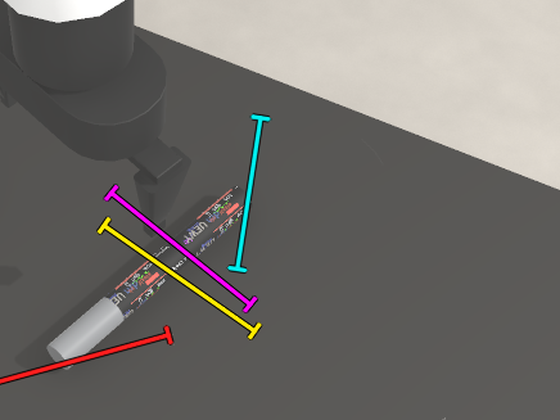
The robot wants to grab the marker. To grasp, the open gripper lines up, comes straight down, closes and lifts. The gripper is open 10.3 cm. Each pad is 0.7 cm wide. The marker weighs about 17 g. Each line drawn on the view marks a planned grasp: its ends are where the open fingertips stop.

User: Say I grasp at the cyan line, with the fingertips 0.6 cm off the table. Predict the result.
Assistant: A finger catches its edge, and pushes it aside.
